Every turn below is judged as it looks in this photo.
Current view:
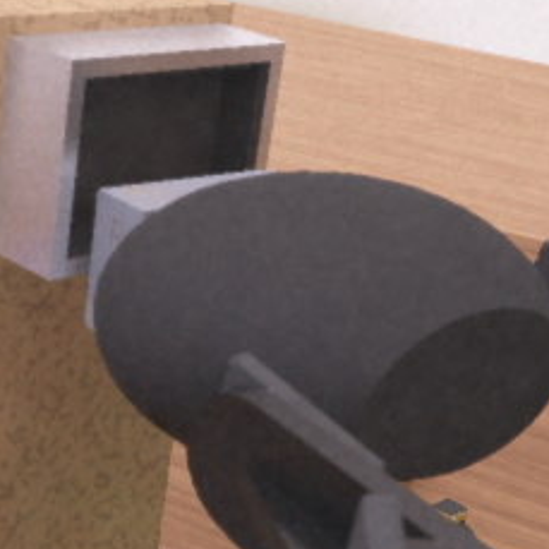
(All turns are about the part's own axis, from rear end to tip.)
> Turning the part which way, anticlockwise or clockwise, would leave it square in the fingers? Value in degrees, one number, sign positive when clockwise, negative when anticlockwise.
-5
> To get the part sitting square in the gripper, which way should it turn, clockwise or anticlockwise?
Anticlockwise
